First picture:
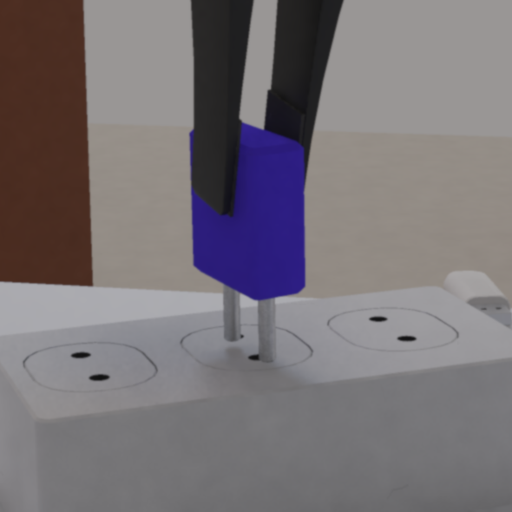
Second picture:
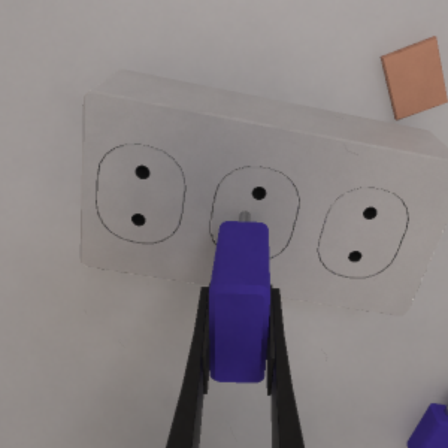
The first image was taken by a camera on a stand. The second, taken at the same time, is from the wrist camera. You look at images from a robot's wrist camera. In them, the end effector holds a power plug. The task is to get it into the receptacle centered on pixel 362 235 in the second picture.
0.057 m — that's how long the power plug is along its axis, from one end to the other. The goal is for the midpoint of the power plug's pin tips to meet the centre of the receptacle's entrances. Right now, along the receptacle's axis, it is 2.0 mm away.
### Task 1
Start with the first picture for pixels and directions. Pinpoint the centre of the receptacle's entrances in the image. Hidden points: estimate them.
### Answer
(392, 328)
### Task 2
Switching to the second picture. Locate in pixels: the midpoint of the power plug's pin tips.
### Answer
(244, 238)
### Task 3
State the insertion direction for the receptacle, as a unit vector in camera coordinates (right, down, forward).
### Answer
[-0.01, -0.49, 0.87]
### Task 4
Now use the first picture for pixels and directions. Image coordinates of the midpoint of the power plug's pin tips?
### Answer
(249, 349)
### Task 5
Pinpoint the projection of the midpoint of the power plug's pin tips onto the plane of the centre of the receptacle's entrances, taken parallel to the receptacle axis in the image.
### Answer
(249, 357)
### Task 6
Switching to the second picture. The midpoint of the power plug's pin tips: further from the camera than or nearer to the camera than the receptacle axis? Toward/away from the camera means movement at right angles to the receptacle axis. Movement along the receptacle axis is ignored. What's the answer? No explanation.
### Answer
nearer
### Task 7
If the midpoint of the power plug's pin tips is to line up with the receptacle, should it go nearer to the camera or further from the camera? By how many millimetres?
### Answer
9.6 mm further
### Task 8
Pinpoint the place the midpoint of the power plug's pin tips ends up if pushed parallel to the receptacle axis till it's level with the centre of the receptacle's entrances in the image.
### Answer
(244, 235)
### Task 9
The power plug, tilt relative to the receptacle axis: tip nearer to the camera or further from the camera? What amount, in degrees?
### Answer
0°
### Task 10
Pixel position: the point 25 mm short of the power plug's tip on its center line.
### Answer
(242, 275)
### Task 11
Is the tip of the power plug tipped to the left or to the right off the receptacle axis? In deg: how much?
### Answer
1° right
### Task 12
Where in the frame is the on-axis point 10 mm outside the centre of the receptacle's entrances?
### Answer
(367, 248)
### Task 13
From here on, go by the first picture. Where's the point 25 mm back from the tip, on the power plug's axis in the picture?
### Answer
(247, 255)
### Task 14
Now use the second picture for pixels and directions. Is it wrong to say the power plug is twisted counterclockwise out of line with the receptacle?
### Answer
No
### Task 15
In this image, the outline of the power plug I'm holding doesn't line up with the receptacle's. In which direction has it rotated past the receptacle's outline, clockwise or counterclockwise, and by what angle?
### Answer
Counterclockwise, 9°.
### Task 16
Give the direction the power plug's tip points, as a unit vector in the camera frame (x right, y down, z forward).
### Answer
[0.01, -0.50, 0.87]
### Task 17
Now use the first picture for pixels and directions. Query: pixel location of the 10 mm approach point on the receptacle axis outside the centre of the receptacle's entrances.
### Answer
(392, 293)
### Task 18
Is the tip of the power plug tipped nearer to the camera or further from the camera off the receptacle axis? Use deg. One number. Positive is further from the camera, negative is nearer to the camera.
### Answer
1
